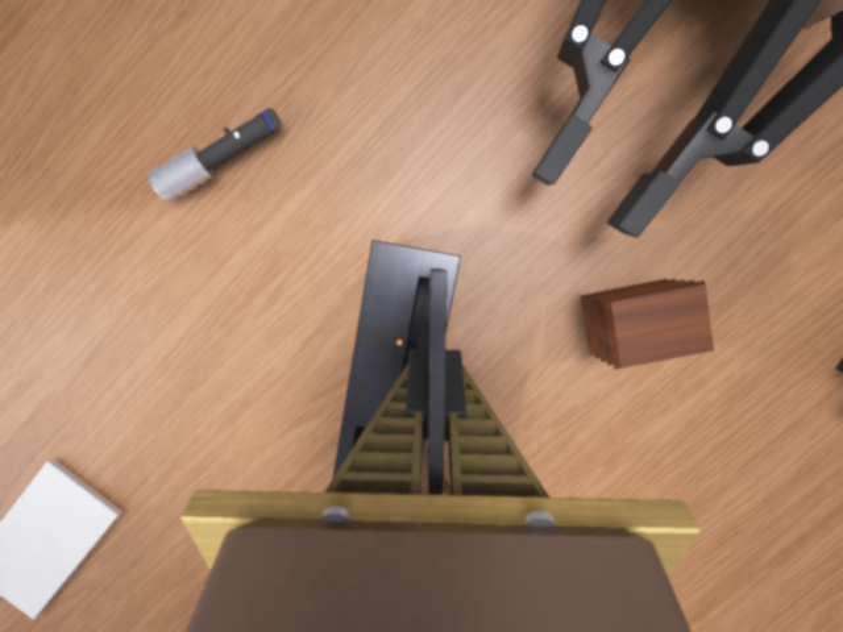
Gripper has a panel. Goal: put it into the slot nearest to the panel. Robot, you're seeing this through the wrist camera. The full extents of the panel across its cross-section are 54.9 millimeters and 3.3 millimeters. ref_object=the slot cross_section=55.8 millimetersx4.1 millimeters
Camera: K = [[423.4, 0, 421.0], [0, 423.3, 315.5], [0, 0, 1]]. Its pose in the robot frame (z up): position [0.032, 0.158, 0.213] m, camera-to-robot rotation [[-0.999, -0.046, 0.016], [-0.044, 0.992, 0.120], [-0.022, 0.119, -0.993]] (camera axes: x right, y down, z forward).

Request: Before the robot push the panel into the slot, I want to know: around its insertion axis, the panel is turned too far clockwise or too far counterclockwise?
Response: Too far counterclockwise
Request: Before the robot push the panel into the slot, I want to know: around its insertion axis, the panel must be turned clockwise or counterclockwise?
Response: Clockwise
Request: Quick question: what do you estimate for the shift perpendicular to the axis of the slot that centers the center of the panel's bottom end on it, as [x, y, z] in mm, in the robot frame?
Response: [8.8, 4.3, 0.0]
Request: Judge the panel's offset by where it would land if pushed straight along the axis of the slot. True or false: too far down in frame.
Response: False
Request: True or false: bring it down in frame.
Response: True
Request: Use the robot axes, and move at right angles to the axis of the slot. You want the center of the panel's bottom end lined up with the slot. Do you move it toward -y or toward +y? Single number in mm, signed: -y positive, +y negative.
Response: -4.3
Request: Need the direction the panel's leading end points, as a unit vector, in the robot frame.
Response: [0.00, 0.00, -1.00]
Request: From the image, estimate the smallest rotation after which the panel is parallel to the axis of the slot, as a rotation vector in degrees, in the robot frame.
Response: [0, 0, 0]
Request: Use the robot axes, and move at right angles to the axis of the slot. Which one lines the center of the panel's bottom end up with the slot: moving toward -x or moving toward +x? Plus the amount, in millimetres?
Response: +x, 8.8 mm
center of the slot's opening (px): (411, 344)
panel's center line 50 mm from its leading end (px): (435, 367)
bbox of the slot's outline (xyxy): [395, 276, 429, 410]
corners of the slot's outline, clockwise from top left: (419, 276), (429, 278), (404, 410), (395, 408)
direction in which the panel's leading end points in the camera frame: [0.02, -0.12, 0.99]
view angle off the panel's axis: 9.7 degrees
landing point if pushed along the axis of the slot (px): (433, 335)
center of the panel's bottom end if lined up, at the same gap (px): (411, 347)
